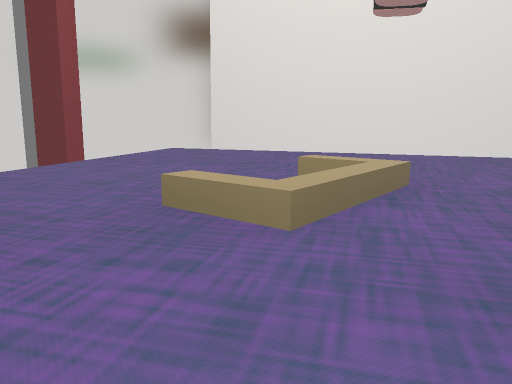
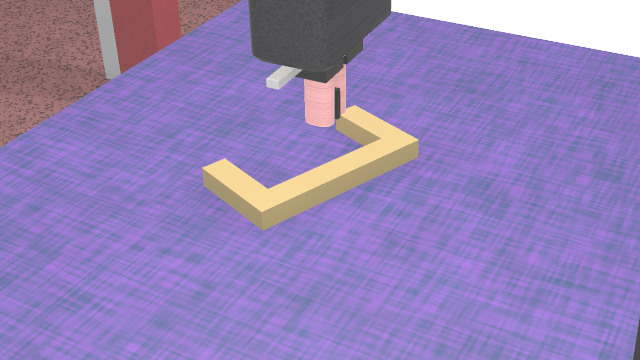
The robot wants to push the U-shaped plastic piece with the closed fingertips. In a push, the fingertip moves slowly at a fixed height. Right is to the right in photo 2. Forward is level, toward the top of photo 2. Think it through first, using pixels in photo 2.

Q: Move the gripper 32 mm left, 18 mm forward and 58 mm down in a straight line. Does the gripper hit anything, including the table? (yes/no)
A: Path of the gripper's tip: [325, 115] to [282, 177]
Height above the table: 87 mm to 29 mm
Nothing is in the way.
Answer: no
